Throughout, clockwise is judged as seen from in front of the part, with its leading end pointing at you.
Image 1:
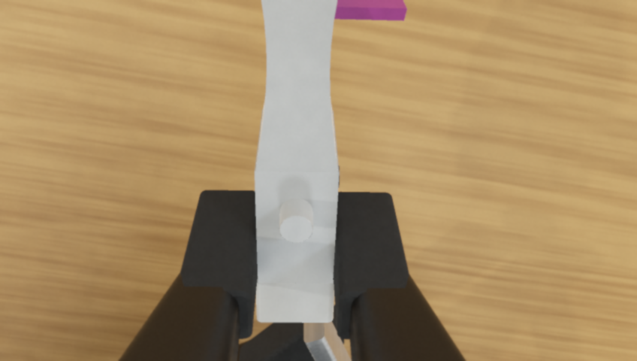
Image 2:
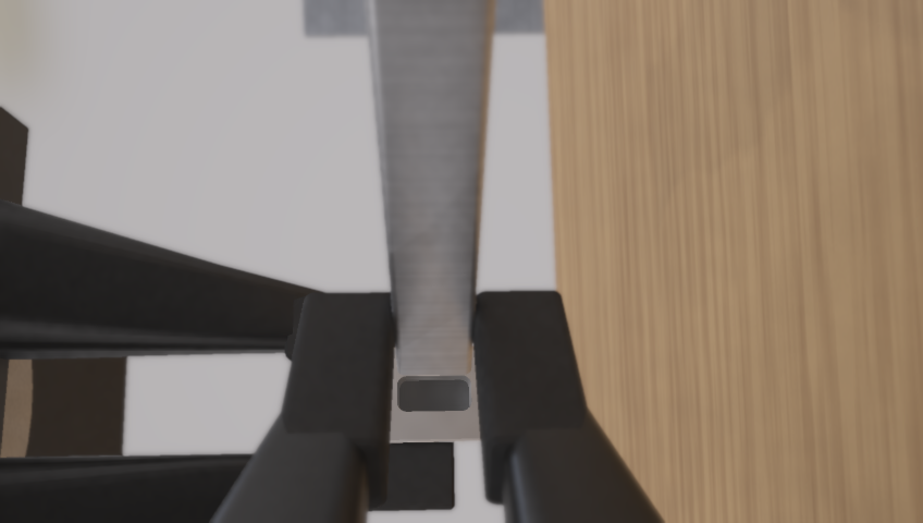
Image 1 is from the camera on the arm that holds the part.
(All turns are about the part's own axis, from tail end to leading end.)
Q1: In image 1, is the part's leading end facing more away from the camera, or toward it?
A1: away
